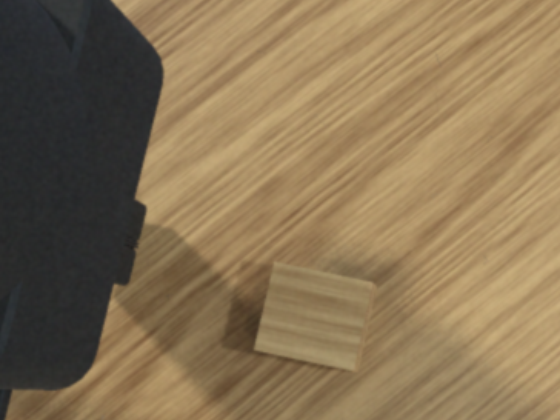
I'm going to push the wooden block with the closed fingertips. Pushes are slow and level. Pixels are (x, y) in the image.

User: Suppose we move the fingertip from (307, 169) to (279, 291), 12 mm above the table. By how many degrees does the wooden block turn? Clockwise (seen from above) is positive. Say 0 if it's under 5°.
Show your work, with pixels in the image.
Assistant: In the image, it goes mostly down.
The center of mass is at (316, 317).
The push's line passes left of the center of mass.
Pushing down, left of the center of mass, turns it counterclockwise.
Answer: -41
